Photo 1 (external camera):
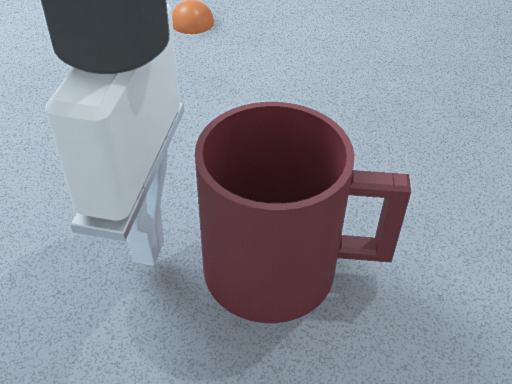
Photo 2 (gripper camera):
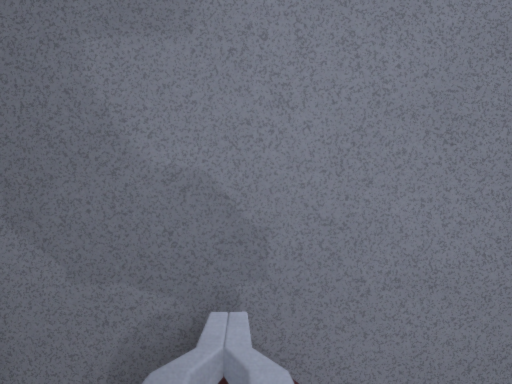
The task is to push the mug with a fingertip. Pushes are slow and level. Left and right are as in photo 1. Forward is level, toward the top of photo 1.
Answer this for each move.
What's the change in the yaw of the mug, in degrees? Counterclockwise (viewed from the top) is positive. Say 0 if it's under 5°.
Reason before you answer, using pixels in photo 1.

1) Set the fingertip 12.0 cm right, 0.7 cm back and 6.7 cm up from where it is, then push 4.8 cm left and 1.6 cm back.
Center of mass: (283, 223)
Path: (393, 173) to (290, 197)
Looking along the push, its line passes 2.0 cm left of the center of mass.
Pushing on the left turns it clockwise.
Answer: -28
